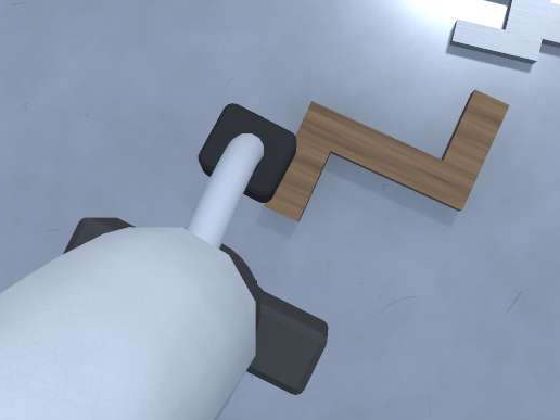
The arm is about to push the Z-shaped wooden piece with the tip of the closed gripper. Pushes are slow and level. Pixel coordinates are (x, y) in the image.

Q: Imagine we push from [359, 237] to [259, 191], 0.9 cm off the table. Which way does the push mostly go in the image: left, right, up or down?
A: left

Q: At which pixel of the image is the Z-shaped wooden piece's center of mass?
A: [385, 156]

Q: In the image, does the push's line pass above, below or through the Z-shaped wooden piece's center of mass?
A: Below it

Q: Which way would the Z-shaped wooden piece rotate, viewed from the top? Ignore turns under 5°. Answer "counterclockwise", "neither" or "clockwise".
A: clockwise
